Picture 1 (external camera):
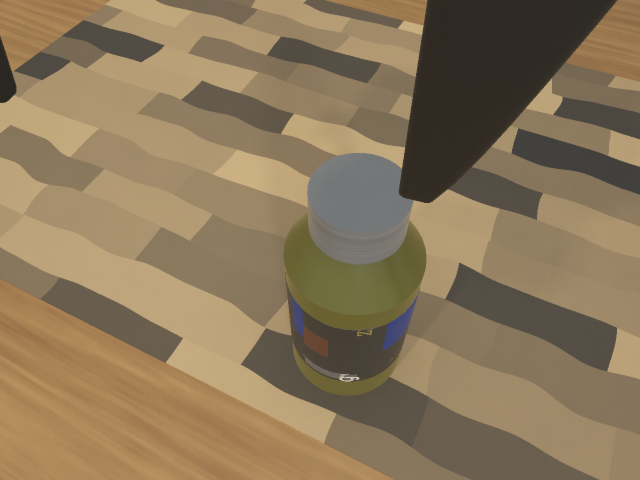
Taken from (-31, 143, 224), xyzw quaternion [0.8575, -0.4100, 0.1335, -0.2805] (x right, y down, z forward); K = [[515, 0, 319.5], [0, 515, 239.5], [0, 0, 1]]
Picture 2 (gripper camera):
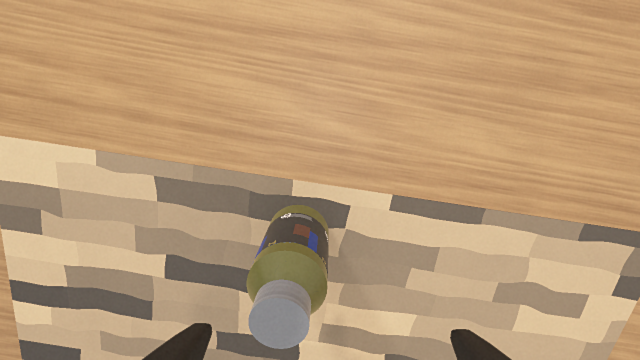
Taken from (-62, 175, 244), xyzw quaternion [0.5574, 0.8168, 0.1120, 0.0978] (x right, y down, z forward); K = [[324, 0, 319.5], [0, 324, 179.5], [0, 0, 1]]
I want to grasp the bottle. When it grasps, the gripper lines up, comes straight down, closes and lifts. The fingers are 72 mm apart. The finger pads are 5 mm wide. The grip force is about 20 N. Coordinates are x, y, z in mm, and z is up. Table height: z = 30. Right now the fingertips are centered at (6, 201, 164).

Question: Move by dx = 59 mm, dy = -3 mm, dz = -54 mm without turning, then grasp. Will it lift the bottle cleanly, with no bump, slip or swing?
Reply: No
